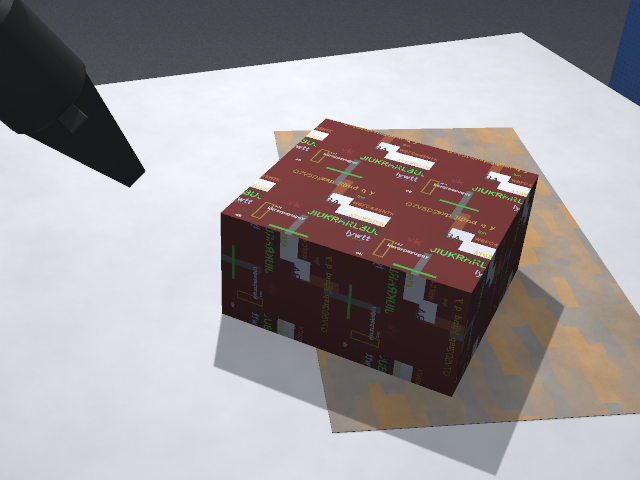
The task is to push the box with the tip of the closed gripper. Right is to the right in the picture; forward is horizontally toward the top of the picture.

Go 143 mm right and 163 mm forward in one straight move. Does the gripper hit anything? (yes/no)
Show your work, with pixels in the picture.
Path of the gripper's tip: [133, 175] to [373, 70]
Height above the table: 200 mm to 200 mm
Nothing is in the way.
Answer: no
